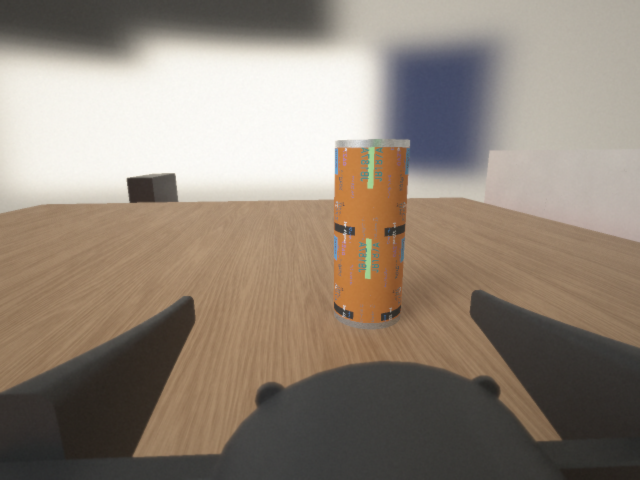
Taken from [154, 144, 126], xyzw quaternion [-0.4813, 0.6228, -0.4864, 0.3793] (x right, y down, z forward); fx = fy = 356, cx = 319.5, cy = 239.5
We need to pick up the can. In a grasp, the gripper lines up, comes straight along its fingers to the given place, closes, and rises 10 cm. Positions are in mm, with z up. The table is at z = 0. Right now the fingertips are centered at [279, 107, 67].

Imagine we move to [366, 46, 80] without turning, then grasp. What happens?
The fingers miss it, and close on air.

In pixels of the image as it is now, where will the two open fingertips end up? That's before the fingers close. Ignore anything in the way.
[301, 224] and [465, 222]

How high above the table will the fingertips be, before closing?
80 mm
